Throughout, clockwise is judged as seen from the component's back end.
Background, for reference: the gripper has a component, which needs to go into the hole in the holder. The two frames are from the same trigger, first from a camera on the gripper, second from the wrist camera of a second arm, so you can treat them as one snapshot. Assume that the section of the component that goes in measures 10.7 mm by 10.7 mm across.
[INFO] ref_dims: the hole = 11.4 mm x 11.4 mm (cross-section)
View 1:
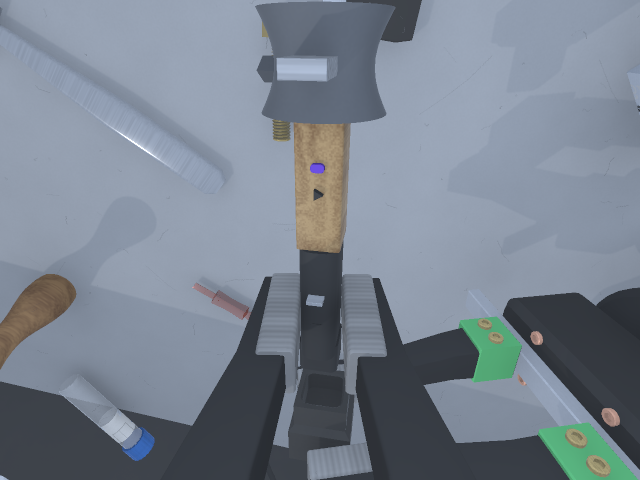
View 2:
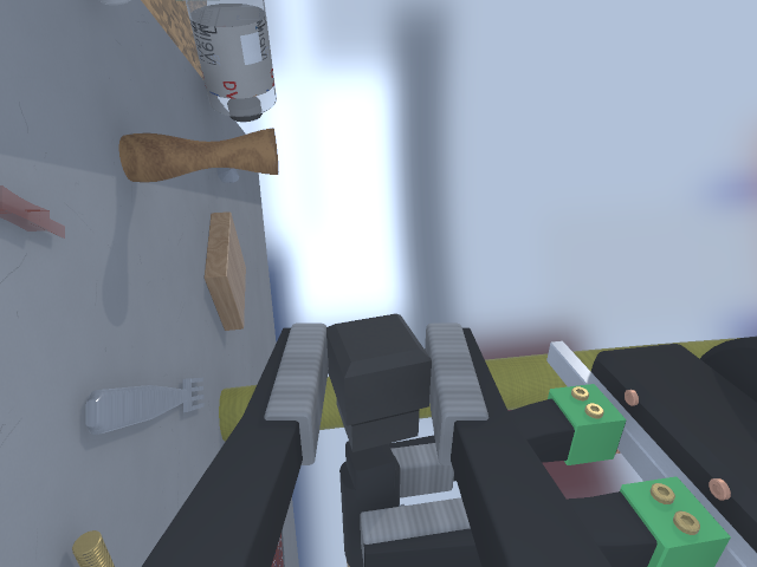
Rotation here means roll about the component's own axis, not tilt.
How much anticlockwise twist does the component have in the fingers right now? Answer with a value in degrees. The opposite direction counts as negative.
-9.8
